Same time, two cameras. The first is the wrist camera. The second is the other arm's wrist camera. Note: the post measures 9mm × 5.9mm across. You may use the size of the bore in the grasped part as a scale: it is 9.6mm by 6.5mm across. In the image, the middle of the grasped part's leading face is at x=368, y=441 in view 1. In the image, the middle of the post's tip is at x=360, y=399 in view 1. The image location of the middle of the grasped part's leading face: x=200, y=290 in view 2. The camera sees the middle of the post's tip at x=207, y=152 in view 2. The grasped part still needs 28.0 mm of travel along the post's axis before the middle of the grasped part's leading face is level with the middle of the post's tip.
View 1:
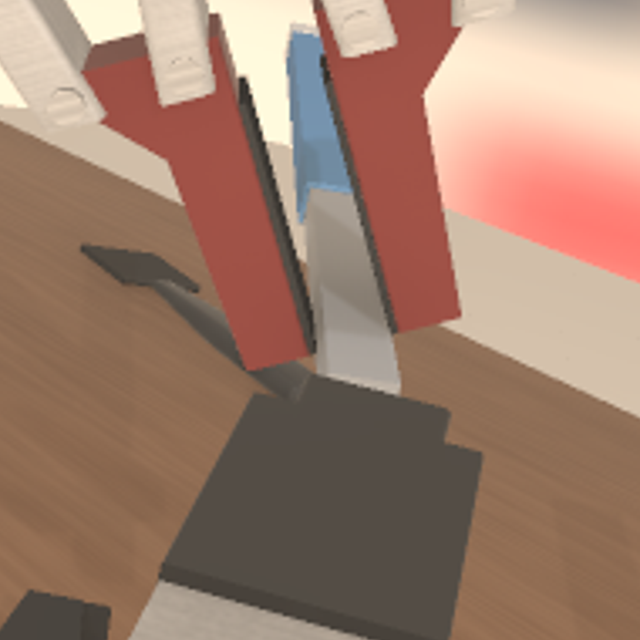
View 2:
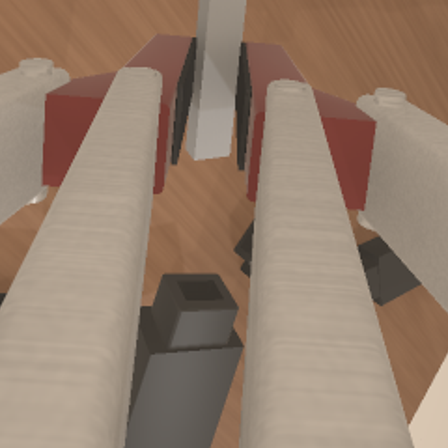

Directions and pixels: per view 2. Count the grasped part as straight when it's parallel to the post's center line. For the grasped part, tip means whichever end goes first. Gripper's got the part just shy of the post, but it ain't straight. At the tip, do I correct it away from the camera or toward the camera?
Toward

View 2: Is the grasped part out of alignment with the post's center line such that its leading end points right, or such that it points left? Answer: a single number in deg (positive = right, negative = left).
12

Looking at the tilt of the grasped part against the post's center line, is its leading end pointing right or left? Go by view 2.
Right

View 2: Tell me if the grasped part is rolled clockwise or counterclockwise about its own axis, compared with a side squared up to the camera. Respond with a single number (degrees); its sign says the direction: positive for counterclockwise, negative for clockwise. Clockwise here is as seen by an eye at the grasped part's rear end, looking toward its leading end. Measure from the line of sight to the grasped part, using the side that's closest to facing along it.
-34

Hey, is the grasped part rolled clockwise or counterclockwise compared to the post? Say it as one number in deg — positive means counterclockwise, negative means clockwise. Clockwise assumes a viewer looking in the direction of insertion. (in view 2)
0

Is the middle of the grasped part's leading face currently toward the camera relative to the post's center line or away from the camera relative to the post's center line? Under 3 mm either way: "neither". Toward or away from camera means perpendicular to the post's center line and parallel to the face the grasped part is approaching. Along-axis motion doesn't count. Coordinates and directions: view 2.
Toward

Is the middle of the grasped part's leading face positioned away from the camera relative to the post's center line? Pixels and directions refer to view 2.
No
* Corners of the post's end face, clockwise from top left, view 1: x=328, y=373, x=401, y=384, x=391, y=426, x=319, y=415
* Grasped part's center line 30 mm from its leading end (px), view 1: x=312, y=603
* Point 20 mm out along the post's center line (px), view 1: x=372, y=487
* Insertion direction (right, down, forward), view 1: [-0.03, -0.32, 0.95]
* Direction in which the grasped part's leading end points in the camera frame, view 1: [0.20, -0.27, 0.94]
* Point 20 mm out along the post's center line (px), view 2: x=199, y=229
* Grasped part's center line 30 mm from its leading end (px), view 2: x=160, y=412
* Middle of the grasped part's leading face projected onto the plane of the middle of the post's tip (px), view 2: x=212, y=174
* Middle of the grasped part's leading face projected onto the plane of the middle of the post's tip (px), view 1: x=351, y=322

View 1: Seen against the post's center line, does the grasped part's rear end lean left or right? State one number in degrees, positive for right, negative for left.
-13

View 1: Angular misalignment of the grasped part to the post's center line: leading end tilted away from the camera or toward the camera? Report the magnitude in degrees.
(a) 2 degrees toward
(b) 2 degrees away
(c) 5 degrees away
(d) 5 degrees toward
c

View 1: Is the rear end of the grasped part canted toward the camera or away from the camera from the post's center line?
Toward
